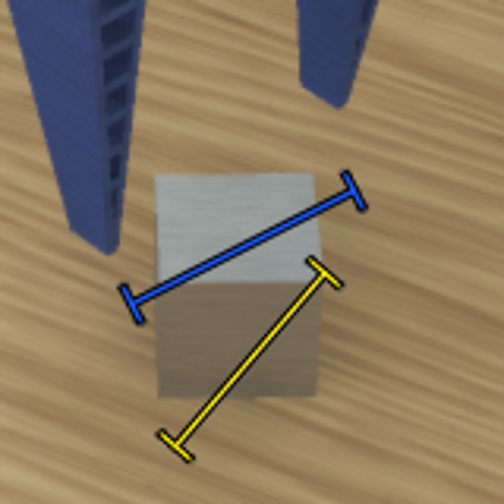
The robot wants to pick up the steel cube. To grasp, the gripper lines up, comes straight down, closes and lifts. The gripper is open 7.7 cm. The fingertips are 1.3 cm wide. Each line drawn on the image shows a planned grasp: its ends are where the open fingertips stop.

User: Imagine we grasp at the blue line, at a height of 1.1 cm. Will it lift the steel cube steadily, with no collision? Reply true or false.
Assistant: false
